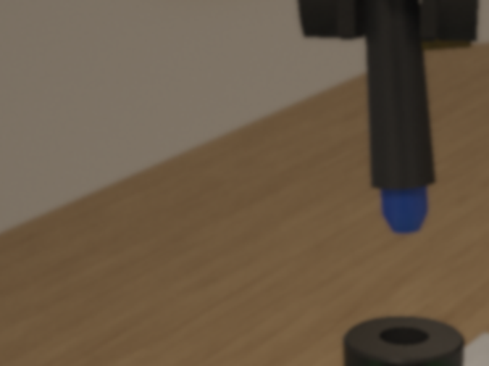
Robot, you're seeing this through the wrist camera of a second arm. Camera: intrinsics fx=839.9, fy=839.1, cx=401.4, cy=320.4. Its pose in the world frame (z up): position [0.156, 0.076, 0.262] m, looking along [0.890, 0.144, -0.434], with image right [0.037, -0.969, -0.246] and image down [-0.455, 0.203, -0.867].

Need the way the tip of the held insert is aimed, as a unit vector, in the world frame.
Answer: [-0.15, 0.17, -0.97]
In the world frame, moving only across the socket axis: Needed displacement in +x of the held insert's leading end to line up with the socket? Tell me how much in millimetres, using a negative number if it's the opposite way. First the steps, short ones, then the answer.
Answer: Move right ≈ 0.0 mm, along [0.02, -0.96, -0.26]
Move away from the camera ≈ -0.3 mm, along [0.99, 0.05, -0.10]
x: 0.0 × 0.02 + -0.3 × 0.99 = -0.3 mm
=> -0.3
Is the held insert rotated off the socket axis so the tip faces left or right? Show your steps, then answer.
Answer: Tip at [406, 230]
20 mm back along its center line: [395, 58]
If it were straight, that would be at [409, 58]
The difference has a component of 14.5 px left
At about 8.79 px/mm, that's 14.5 / 8.79 = 1.6 mm
Its back end leans asin(1.6 / 20) = 5° that way, so its tip points right
=> right
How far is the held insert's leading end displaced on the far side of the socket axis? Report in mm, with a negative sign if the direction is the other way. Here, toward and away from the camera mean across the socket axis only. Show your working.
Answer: Tip at [406, 230], socket at [403, 335]
Gap along the axis ≈ 13.7 mm
Pushed straight in, it lands at [404, 335]
Its miss has a component of 0.8 px away from the camera
Scale that way ≈ 2.91 px/mm
Offset = 0.8 / 2.91 = 0.3 mm
=> 0.3
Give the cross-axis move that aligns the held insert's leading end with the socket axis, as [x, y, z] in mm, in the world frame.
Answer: [-0.3, 0.0, 0.0]
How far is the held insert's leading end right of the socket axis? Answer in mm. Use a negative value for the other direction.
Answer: 0.0
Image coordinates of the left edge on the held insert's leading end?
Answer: [392, 231]
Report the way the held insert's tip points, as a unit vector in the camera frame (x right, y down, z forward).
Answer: [0.06, 0.95, 0.31]
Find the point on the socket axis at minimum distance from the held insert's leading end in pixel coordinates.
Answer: [406, 231]
